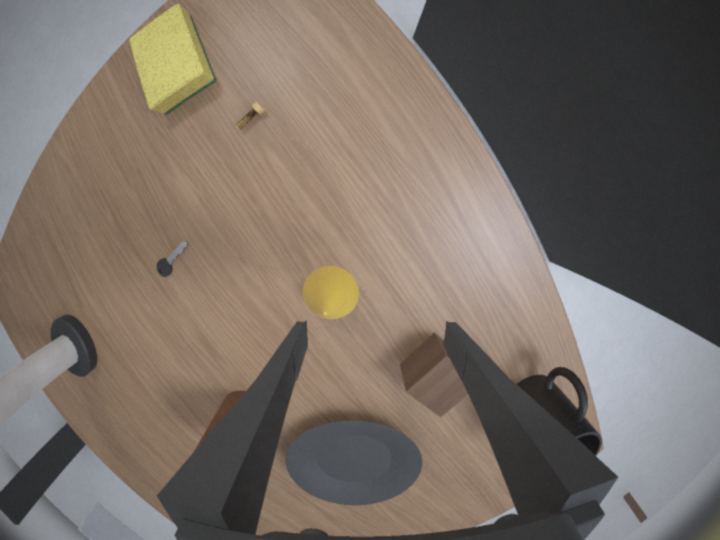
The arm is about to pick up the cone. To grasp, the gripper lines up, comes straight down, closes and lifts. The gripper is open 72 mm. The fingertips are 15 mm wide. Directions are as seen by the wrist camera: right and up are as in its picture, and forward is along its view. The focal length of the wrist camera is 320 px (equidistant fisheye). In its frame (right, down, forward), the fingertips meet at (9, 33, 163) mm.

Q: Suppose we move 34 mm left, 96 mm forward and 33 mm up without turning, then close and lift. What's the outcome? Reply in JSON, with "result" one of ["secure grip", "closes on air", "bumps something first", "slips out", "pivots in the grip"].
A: {"result": "closes on air"}

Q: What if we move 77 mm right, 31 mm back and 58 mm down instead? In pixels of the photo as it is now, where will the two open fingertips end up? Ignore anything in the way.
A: (462, 456) and (579, 434)

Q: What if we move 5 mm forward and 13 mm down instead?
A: (309, 355) and (441, 355)
